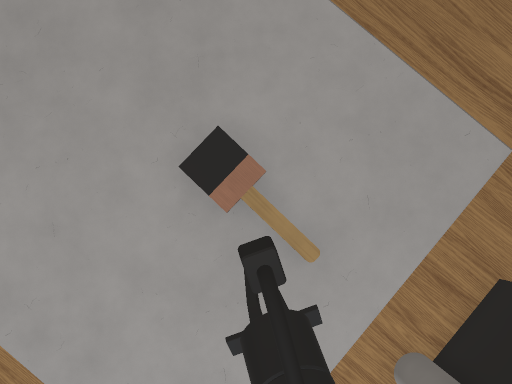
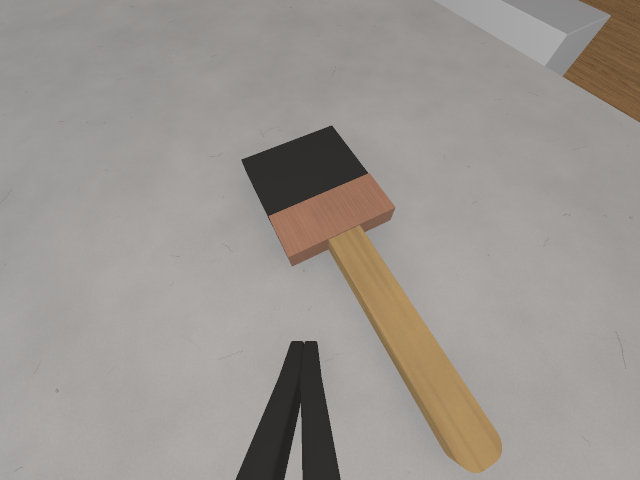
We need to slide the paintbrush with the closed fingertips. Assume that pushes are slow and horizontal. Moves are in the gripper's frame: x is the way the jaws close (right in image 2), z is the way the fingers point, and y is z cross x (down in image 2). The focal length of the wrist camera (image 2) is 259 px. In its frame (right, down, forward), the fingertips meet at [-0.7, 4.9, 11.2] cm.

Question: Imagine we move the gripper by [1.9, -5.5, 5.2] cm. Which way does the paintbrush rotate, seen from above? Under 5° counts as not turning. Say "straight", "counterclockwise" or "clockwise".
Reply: straight
